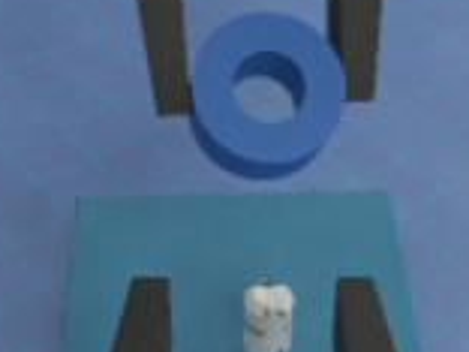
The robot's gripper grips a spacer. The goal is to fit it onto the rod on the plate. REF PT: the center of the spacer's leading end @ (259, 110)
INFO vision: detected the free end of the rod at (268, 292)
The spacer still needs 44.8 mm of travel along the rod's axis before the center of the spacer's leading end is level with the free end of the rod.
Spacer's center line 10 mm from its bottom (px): (268, 90)
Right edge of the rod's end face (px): (283, 293)
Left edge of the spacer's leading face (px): (187, 104)
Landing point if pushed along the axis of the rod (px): (256, 280)
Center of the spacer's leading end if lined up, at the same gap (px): (274, 122)
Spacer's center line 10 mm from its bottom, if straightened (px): (260, 62)
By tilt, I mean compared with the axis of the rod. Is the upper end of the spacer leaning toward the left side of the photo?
No
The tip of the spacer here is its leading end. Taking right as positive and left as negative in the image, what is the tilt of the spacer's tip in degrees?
-8.0°
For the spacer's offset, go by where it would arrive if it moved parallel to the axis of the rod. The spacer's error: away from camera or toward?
Away from the camera.
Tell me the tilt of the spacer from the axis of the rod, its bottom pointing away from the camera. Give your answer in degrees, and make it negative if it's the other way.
33.7
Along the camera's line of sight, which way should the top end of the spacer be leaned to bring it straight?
Away from the camera
